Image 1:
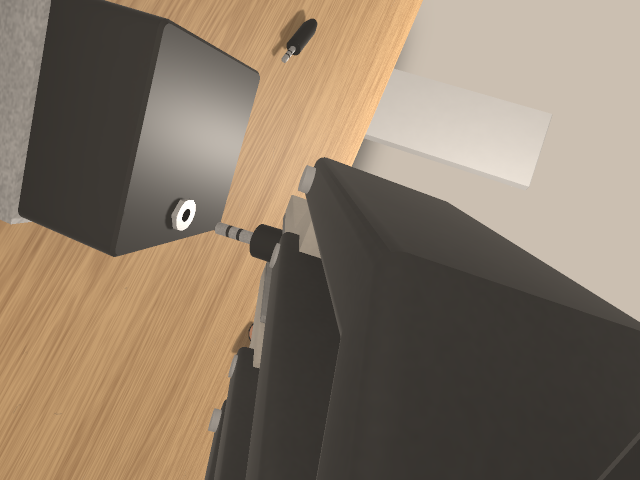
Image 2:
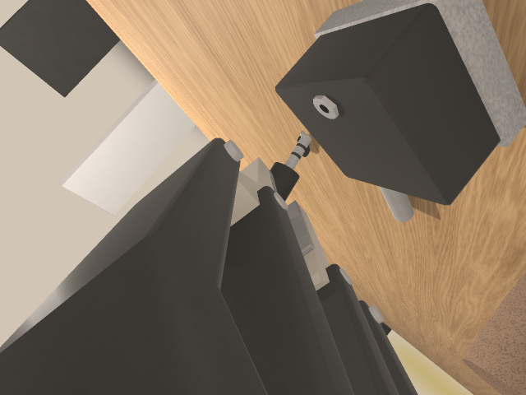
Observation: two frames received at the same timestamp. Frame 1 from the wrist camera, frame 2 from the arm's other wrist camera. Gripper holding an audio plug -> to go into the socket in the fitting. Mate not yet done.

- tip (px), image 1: (216,227)
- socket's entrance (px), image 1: (186,215)
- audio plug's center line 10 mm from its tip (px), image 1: (246,236)
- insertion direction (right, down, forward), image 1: [-0.92, -0.35, 0.20]
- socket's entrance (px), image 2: (324,108)
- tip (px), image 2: (307,136)
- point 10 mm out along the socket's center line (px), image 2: (306,130)
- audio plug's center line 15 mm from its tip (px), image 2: (285,172)
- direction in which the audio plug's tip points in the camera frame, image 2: [0.52, -0.84, 0.16]
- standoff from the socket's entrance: 11.7 mm
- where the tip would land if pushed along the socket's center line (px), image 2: (329,110)
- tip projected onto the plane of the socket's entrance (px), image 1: (182,213)

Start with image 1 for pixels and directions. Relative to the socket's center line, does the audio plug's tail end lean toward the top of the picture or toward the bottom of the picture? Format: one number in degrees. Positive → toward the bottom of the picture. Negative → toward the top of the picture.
-4

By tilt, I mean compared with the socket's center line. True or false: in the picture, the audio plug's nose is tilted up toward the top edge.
False

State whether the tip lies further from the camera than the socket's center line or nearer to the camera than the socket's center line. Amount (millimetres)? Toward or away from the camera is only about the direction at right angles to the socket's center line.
2.6 mm nearer

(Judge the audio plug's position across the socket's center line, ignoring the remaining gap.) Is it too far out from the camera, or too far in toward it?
Too far in toward the camera, 2.6 mm.

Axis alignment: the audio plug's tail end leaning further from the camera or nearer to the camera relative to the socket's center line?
nearer

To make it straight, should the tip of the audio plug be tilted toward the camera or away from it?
The tip should be tilted 9° toward the camera.
